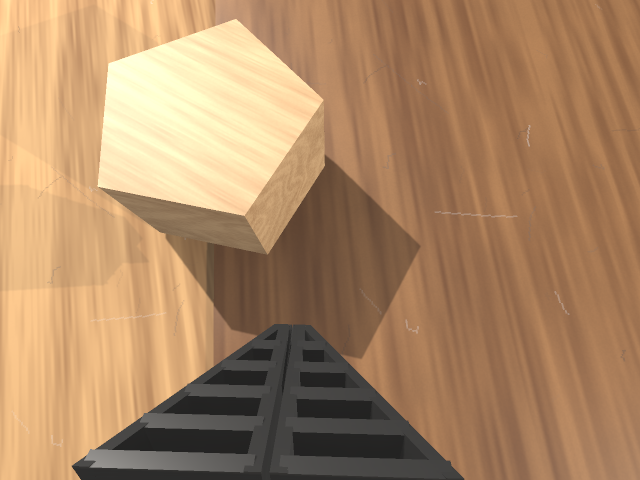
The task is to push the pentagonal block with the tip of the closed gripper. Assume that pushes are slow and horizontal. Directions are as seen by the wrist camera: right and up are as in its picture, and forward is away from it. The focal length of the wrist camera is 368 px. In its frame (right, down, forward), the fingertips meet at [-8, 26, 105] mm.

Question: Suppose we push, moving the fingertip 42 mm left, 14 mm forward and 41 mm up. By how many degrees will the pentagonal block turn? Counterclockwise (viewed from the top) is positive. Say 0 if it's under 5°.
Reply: -10

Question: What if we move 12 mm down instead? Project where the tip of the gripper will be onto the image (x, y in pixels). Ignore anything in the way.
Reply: [292, 376]

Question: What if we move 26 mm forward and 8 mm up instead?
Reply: [298, 290]
